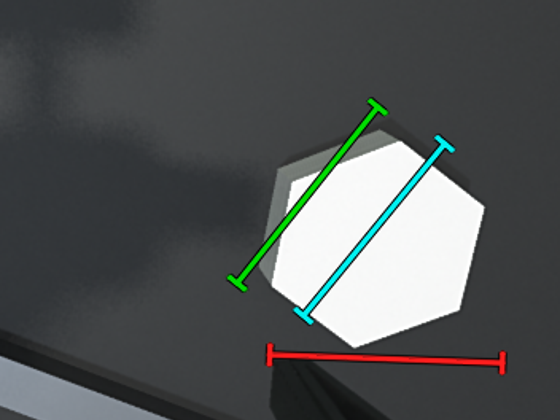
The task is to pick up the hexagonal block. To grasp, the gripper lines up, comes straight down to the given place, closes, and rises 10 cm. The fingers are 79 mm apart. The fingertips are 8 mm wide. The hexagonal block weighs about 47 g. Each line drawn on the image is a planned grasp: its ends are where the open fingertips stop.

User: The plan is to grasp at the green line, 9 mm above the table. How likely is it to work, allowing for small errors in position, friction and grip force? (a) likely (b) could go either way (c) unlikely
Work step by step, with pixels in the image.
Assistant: Open fingertips: [237, 283] and [377, 106]
Way in: clear.
The fingers overlap it by 4 mm from their tips.
They meet a corner or a slope.
That's too steep for friction to hold.
Answer: c
